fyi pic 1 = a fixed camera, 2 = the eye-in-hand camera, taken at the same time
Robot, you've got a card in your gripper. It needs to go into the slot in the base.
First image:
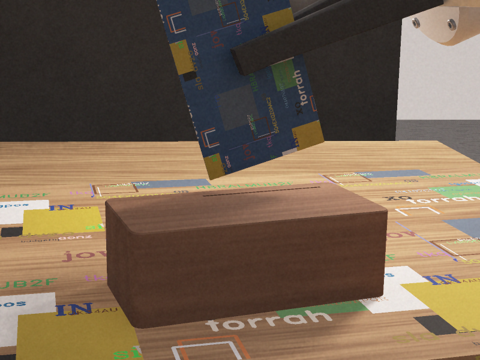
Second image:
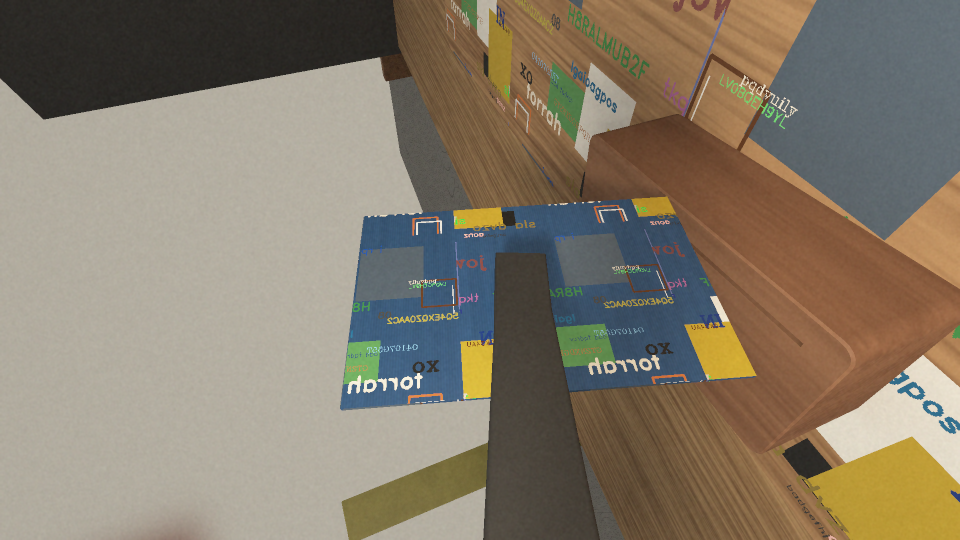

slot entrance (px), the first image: (263, 191)
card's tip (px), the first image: (267, 160)
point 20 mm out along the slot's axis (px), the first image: (263, 145)
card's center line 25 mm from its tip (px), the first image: (253, 107)
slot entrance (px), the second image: (716, 268)
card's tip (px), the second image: (705, 273)
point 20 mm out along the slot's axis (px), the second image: (654, 290)
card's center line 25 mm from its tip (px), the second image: (604, 280)
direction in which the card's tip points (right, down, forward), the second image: [1.00, -0.07, 0.03]
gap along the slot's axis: 12 mm
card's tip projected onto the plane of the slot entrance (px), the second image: (742, 260)
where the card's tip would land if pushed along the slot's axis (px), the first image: (267, 186)
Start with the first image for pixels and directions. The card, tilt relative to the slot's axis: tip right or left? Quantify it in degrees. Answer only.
right, 16°
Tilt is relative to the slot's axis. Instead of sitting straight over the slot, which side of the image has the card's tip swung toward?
Right
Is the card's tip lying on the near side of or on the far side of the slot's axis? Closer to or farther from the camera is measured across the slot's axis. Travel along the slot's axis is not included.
far side
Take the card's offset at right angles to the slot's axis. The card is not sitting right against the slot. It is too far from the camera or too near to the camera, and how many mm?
Too far from the camera, by 9 mm.
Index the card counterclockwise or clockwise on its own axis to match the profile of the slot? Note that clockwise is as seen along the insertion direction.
counterclockwise
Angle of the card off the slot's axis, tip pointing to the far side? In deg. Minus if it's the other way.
5
